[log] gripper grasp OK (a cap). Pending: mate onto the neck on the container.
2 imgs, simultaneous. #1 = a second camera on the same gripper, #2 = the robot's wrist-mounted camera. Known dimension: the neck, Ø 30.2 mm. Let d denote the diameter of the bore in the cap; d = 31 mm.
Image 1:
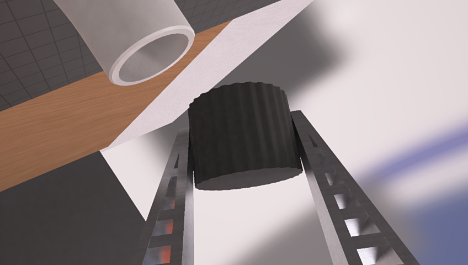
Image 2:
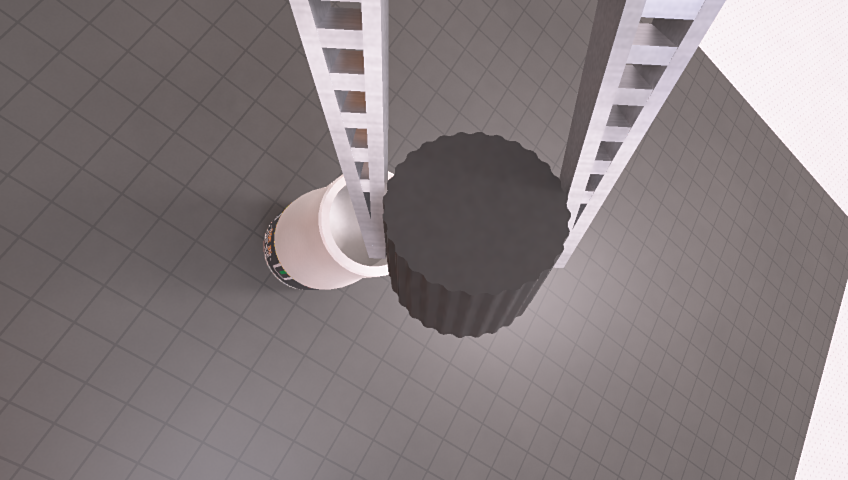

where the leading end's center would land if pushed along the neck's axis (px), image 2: (417, 269)
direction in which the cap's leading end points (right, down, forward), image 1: [-0.14, -0.94, 0.32]
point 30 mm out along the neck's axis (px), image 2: (419, 203)
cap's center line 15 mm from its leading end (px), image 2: (470, 235)
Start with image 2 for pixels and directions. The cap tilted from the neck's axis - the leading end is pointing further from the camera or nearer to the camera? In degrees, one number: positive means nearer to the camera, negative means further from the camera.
-18
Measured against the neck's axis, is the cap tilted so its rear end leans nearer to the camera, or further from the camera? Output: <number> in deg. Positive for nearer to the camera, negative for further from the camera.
18
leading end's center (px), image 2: (463, 264)
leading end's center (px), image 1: (237, 106)
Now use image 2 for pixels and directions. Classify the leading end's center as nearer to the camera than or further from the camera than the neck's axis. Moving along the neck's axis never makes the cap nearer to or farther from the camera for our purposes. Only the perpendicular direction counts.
further
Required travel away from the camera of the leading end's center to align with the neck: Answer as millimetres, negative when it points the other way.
-9.5
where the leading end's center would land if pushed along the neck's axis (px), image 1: (197, 46)
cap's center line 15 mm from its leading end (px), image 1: (243, 146)
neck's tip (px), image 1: (155, 59)
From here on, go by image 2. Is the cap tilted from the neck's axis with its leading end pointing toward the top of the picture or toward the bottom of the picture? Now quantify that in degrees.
26 degrees down
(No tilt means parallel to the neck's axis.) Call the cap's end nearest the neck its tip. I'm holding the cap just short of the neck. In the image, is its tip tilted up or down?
Down
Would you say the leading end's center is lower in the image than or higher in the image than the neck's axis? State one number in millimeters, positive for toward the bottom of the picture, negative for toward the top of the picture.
15.6
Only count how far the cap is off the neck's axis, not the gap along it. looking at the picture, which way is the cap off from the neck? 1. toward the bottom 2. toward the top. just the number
1
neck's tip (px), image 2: (373, 221)
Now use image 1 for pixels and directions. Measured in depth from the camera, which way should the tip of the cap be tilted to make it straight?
Toward the camera
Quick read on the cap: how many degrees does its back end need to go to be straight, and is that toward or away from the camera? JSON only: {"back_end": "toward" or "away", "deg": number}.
{"back_end": "away", "deg": 20}
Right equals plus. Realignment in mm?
-14.2 mm
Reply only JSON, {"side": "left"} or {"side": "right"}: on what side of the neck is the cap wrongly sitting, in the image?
{"side": "right"}
